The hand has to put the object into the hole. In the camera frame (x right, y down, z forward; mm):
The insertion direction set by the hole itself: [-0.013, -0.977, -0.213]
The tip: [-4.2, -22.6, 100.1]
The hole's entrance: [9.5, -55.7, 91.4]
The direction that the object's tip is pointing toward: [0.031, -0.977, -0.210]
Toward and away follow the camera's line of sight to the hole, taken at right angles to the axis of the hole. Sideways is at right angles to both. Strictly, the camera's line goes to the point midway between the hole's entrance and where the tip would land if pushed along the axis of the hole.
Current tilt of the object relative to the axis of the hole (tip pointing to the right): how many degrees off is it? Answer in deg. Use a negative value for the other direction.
2.5
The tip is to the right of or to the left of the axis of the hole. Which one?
Left
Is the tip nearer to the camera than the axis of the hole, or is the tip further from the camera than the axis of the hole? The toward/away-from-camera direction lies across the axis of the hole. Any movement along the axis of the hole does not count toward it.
Further
